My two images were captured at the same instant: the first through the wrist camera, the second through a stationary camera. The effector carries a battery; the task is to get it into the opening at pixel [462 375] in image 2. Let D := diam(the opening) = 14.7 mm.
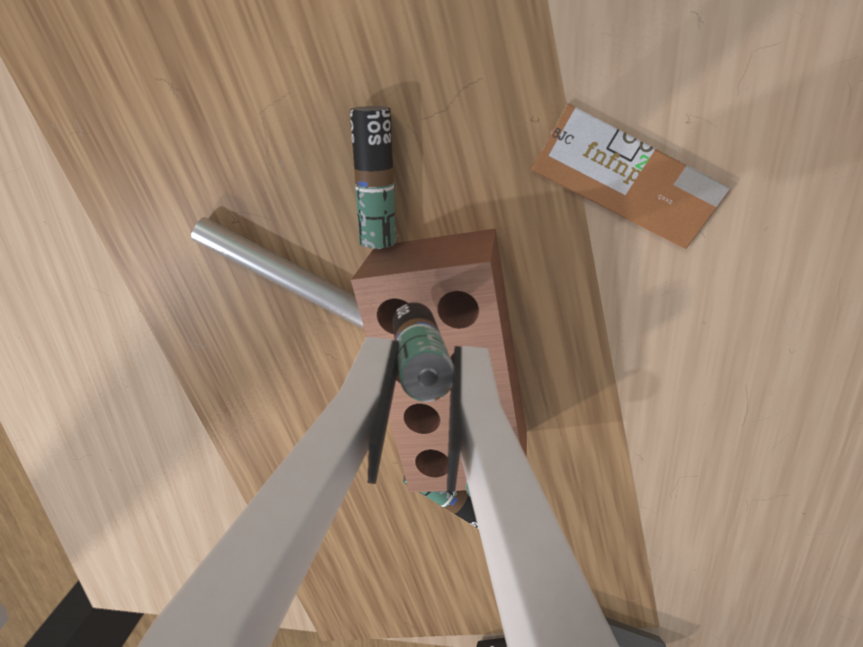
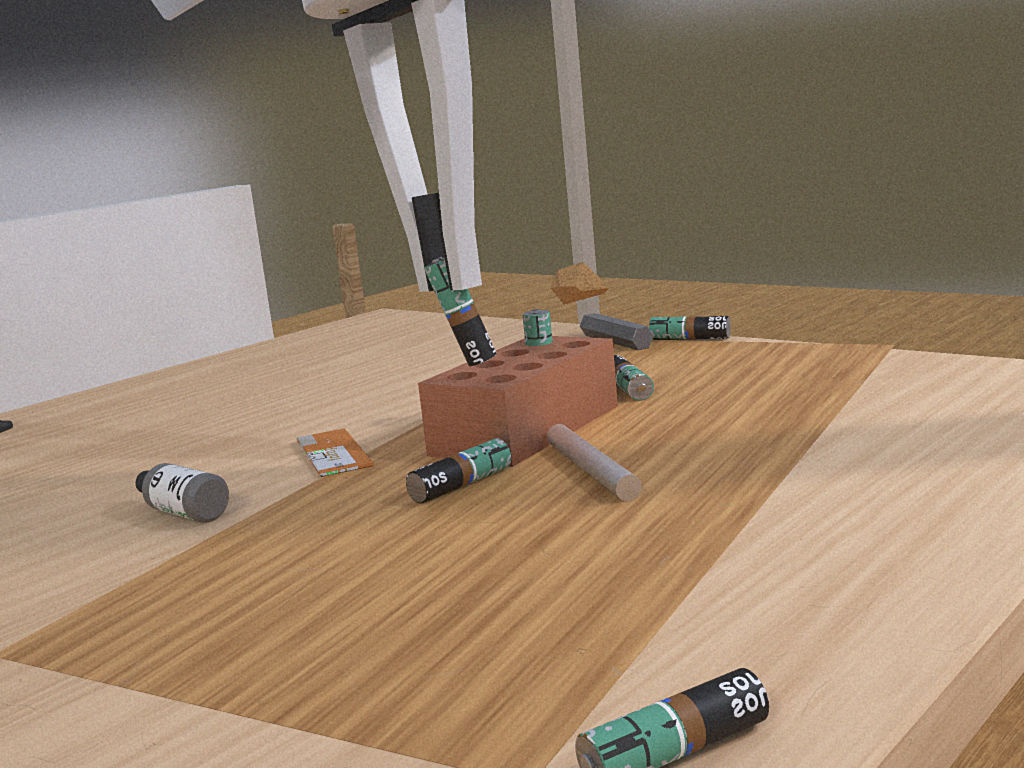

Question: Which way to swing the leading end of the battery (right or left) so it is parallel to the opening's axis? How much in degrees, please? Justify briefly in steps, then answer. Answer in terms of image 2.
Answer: Leading end at x=482, y=360
50 mm back along its center line: x=437, y=261
If it were straight, that would be at x=471, y=253
The difference has a component of 34.1 px left
At about 2.21 px/mm, that's 34.1 / 2.21 = 15.4 mm
Its back end leans asin(15.4 / 50) = 18° that way, so its leading end points right
Final answer: Left, 18°
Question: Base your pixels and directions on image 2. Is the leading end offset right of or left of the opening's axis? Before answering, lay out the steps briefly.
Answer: Leading end at x=482, y=360, opening at x=462, y=375
Gap along the axis ≈ 8.8 mm
Pushed straight in, it lands at x=484, y=378
Its miss has a component of 22.4 px right
Scale that way ≈ 2.13 px/mm
Offset = 22.4 / 2.13 = 10.5 mm
Final answer: Right
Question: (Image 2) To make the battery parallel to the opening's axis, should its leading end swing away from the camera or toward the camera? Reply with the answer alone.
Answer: Away
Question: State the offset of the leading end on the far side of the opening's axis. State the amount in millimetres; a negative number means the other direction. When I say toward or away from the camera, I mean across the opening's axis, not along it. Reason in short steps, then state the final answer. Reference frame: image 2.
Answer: Image 2: leading end at x=482, y=360, opening at x=462, y=375
Image 1: leading end at x=413, y=322, opening at x=458, y=310
Let g be the gap along the axis, d the offset away from image 2's camera, and s the offset to the right in image 2
s ≈ 10.5 mm
In image 2 it looks 6.2 mm out along the axis: 0.97 g + 0.24 d = 6.2
In image 1 it looks -13.7 mm across the axis (right is positive): 0.87 d - 0.5 s = -13.7
Solving: g = 8.8 mm, d = -9.7 mm
Final answer: -9.7
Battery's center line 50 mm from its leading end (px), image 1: x=427, y=376
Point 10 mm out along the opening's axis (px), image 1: x=454, y=323
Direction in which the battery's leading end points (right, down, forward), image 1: [-0.10, -0.27, 0.96]
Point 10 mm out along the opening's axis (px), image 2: x=459, y=355
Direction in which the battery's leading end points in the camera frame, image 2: [0.40, 0.90, 0.19]
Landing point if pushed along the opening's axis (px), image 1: x=417, y=311
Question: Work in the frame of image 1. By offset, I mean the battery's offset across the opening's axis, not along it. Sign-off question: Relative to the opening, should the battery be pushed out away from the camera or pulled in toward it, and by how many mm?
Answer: In toward the camera, 5.3 mm
